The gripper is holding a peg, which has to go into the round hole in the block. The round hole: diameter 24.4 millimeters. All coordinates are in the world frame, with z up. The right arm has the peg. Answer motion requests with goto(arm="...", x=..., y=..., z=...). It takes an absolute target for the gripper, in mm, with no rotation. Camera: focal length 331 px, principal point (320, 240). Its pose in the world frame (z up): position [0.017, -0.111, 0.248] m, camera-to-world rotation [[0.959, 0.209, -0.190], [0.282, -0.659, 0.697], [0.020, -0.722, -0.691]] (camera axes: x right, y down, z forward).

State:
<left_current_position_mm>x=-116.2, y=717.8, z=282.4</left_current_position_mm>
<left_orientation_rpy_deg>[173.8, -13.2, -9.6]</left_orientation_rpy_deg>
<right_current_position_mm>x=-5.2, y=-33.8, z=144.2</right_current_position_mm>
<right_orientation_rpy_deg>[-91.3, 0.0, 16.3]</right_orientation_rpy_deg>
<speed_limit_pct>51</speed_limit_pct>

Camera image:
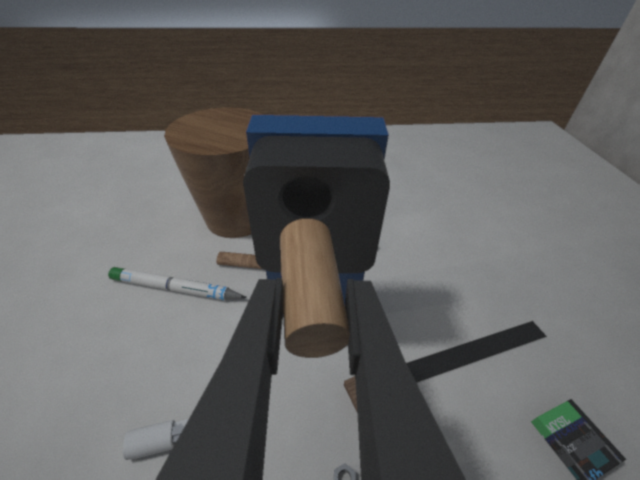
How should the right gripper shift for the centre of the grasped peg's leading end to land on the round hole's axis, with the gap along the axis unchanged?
goto(arm="right", x=-5.1, y=-33.8, z=149.8)
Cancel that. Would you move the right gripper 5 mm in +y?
goto(arm="right", x=-5.2, y=-28.8, z=144.2)
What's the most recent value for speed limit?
51%
